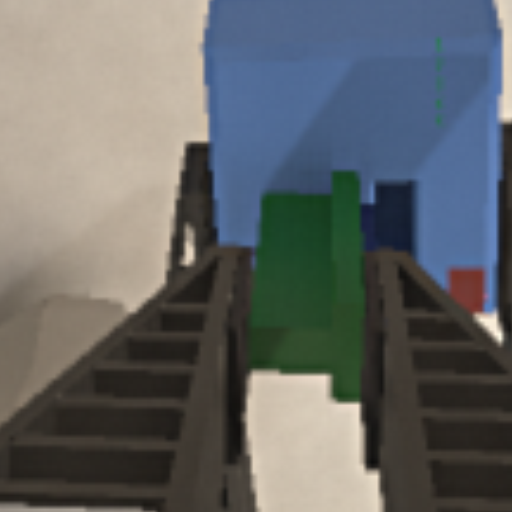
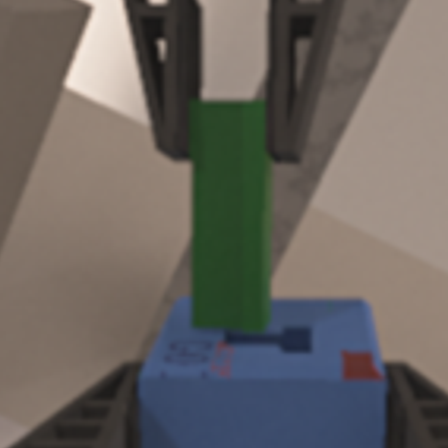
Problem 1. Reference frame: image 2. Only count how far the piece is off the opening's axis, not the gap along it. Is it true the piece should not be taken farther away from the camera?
Yes
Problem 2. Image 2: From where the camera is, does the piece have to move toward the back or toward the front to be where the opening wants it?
front
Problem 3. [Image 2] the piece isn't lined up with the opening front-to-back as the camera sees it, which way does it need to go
forward, toward the camera
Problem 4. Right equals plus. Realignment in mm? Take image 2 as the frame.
5.2 mm
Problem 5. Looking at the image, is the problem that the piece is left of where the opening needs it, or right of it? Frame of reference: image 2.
It's left of it.
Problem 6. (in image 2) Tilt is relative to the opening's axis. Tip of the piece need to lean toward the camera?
No
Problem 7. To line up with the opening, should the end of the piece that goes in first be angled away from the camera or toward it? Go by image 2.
away
